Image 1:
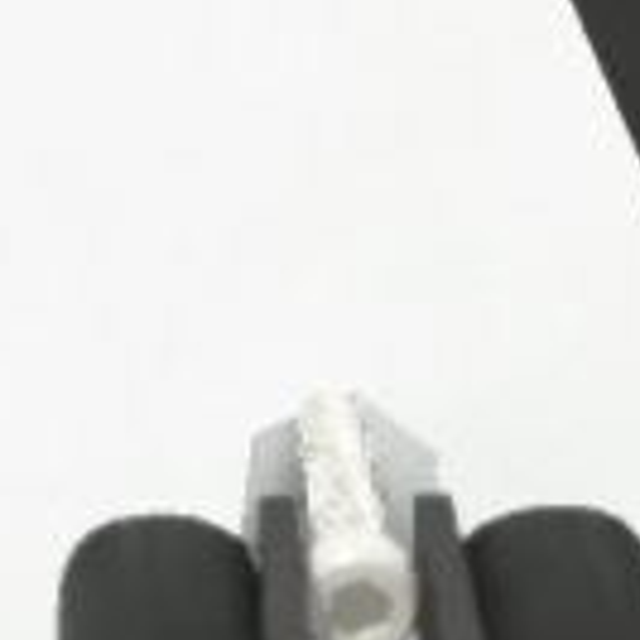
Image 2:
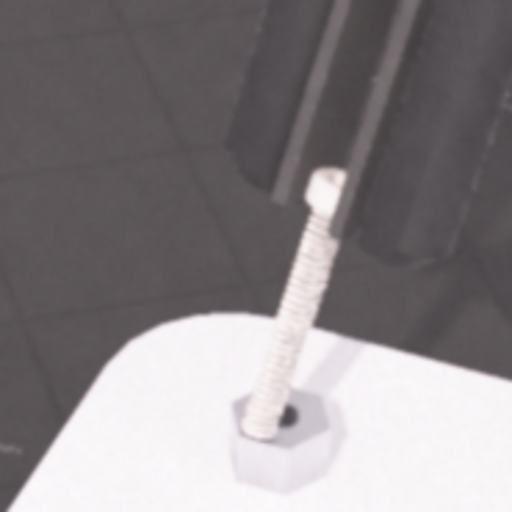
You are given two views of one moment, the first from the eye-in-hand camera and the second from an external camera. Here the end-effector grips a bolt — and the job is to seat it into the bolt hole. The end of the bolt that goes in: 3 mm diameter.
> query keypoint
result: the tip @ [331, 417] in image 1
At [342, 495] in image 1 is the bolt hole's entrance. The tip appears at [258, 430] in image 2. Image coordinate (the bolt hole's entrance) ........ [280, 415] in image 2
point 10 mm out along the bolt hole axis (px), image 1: [357, 488]
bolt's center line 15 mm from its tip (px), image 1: [348, 533]
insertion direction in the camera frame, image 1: [-0.04, 0.19, 0.98]
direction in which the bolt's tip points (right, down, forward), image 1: [-0.02, -0.16, 0.99]
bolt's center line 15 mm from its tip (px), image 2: [310, 274]
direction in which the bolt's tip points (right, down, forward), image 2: [-0.28, 0.85, 0.44]
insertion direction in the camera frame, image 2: [-0.03, 0.75, 0.66]
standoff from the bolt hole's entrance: 0.6 mm
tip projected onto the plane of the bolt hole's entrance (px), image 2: [257, 435]
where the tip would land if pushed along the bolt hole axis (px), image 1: [330, 418]

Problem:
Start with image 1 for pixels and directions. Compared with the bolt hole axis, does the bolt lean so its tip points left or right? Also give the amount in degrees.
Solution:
1 degree right

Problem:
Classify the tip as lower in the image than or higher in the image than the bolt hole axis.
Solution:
higher

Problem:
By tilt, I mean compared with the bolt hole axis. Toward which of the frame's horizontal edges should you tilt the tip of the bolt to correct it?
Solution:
Toward the bottom edge

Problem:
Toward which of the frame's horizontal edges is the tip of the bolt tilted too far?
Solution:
Toward the top edge
